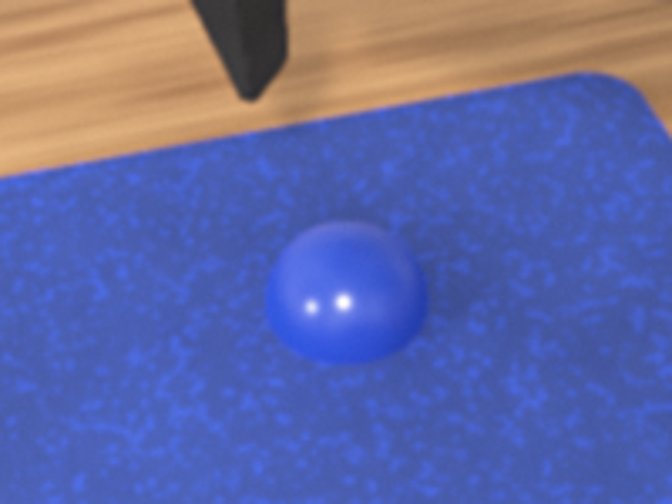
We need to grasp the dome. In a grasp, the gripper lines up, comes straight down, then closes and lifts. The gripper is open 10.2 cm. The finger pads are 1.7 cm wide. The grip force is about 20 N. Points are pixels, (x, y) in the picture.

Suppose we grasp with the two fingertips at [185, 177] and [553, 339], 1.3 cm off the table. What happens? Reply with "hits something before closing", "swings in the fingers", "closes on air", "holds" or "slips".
slips
